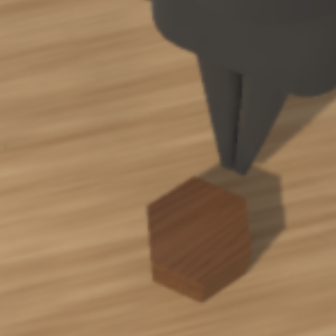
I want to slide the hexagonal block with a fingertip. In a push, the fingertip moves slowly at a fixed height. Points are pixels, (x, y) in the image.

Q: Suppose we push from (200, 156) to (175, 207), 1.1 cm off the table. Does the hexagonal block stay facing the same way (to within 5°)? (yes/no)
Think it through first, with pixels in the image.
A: In the image, it goes mostly down.
The center of mass is at (197, 240).
The push's line passes left of the center of mass.
Pushing down, left of the center of mass, turns it counterclockwise.
Answer: no
